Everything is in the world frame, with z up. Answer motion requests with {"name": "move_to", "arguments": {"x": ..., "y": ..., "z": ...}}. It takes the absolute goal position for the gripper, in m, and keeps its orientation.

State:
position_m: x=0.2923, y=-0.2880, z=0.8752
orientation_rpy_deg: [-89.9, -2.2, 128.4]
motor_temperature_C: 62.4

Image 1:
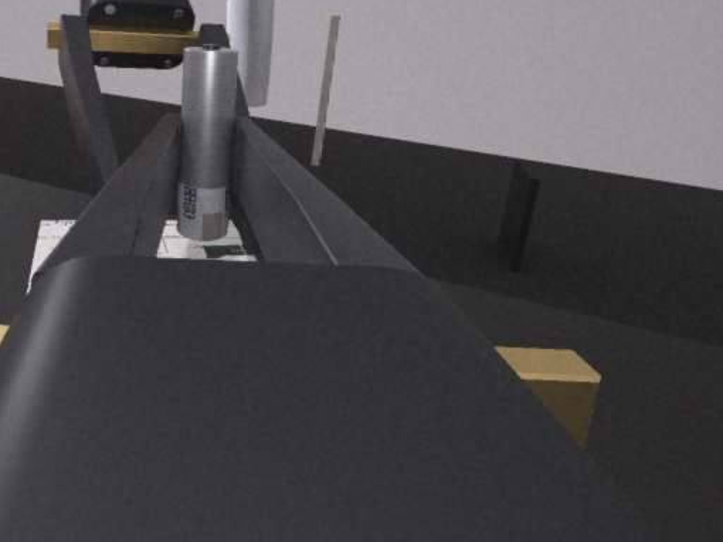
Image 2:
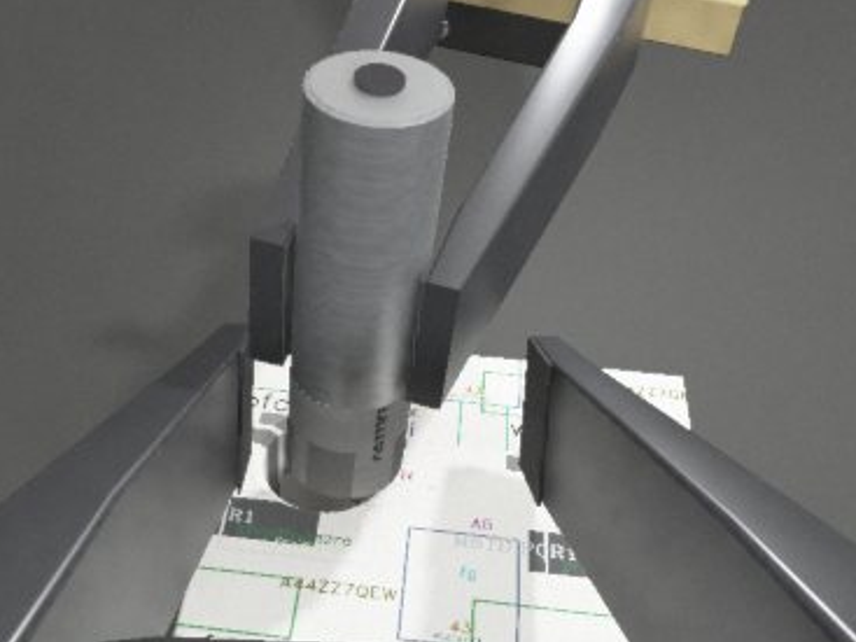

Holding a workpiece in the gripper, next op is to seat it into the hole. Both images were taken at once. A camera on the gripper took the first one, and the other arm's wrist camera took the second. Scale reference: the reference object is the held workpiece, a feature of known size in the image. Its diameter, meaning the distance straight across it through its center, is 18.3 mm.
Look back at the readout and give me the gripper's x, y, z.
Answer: x=0.2923, y=-0.2880, z=0.8752

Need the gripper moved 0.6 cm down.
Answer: {"name": "move_to", "arguments": {"x": 0.2923, "y": -0.2880, "z": 0.8692}}

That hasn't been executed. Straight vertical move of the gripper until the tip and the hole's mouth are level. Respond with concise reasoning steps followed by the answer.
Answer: Now at x=0.2923, y=-0.2880, z=0.8752
Move by x=0.0000, y=0.0000, z=-0.0107
x: 0.2923 + 0.0000 = 0.2923
y: -0.2880 + 0.0000 = -0.2880
z: 0.8752 - 0.0107 = 0.8645
Answer: {"name": "move_to", "arguments": {"x": 0.2923, "y": -0.2880, "z": 0.8645}}
